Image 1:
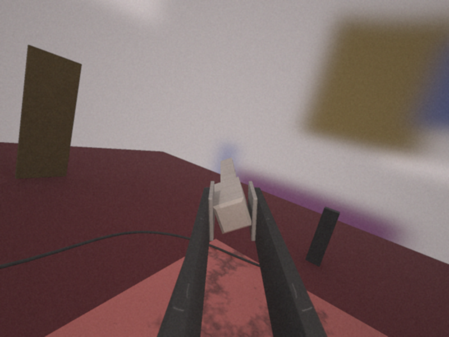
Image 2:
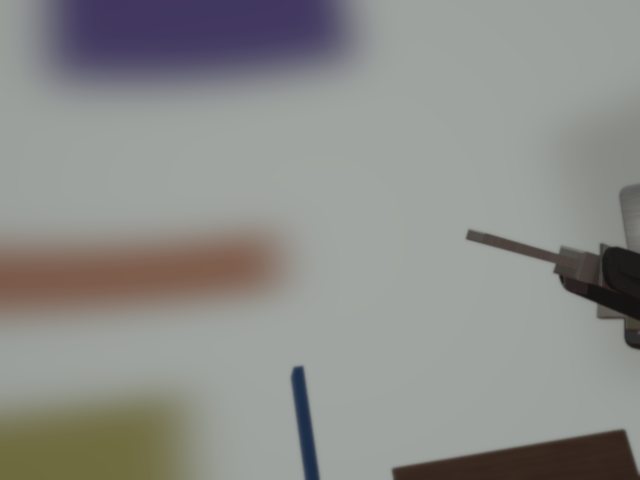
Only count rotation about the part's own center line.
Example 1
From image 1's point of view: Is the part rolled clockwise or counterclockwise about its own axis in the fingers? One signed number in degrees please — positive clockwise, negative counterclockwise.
-18

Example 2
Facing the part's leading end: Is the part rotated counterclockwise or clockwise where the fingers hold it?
Clockwise

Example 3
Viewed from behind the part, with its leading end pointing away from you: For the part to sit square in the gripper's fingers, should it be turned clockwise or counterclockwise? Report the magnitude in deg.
Clockwise, 18 degrees
